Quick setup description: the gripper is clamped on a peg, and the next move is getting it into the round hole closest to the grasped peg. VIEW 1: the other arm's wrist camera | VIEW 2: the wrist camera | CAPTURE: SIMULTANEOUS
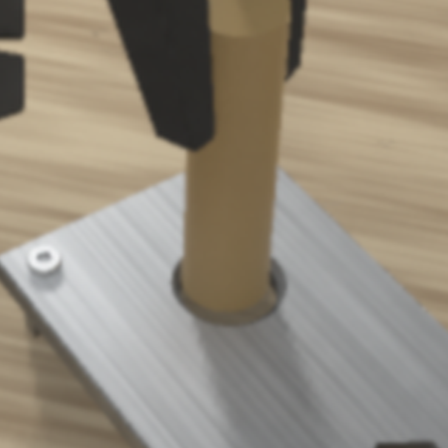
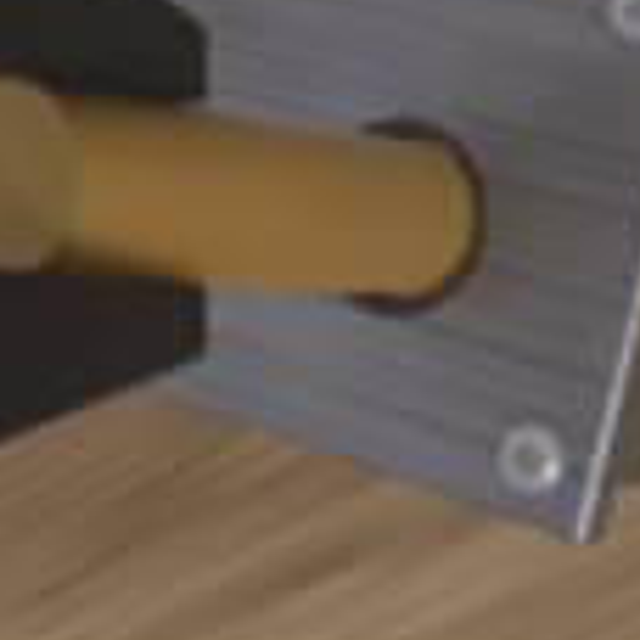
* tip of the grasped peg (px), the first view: (225, 279)
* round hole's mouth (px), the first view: (228, 282)
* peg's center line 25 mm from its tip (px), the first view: (232, 154)
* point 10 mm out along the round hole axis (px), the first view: (231, 235)
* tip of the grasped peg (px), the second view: (403, 217)
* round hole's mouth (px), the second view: (396, 217)
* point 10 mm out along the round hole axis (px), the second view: (333, 211)
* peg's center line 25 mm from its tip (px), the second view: (232, 200)
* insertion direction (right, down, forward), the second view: [0.56, 0.01, 0.83]
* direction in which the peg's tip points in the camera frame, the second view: [0.56, 0.01, 0.83]
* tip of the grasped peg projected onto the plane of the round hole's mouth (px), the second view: (404, 217)
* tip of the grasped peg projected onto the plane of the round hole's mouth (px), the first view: (225, 280)

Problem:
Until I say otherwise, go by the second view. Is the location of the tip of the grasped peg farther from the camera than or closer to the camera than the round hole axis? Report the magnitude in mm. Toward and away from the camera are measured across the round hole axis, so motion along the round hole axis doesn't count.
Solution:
0.7 mm closer

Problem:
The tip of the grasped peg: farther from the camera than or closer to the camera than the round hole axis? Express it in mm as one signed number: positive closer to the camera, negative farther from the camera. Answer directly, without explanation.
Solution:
+0.7

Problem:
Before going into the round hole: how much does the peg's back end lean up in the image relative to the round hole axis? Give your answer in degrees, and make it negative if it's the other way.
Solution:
0
